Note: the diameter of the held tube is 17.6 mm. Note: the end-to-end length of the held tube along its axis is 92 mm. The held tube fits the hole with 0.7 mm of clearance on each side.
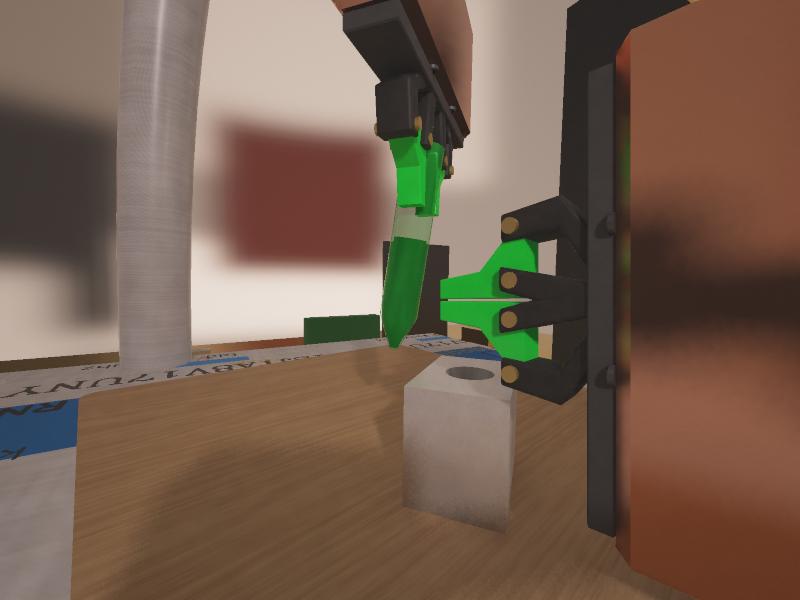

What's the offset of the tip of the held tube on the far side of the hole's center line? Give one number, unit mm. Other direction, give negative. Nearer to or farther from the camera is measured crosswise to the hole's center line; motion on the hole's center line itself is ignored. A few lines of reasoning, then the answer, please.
Lower end at [393, 348], hole at [469, 372]
Gap along the axis ≈ 3.5 mm
Pushed straight in, it lands at [393, 355]
Its miss has a component of 14.3 px away from the camera
Scale that way ≈ 0.57 px/mm
Offset = 14.3 / 0.57 = 25.1 mm
=> +25.1
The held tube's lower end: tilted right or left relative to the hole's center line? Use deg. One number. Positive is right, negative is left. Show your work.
Lower end at [393, 348]
50 mm back along its center line: [409, 242]
If it were straight, that would be at [394, 241]
The difference has a component of 15.4 px right
At about 2.17 px/mm, that's 15.4 / 2.17 = 7.1 mm
Its rear end leans asin(7.1 / 50) = 8° that way, so its lower end points left
=> -8
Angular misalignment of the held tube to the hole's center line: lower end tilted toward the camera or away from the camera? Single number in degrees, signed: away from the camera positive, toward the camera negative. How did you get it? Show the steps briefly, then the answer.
If it were straight, the held tube would be seen about 78° from end-on
It's seen about 75° from end-on
Its rear end leans 78 - 75 = 3° toward the camera, so its lower end points away from the camera
=> +3
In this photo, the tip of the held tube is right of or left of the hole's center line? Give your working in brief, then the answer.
Lower end at [393, 348], hole at [469, 372]
Gap along the axis ≈ 3.5 mm
Pushed straight in, it lands at [393, 355]
Its miss has a component of 76.0 px left
Scale that way ≈ 2.31 px/mm
Offset = 76.0 / 2.31 = 32.9 mm
=> left
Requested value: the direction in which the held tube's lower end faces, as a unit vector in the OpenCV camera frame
[-0.15, 0.98, 0.11]
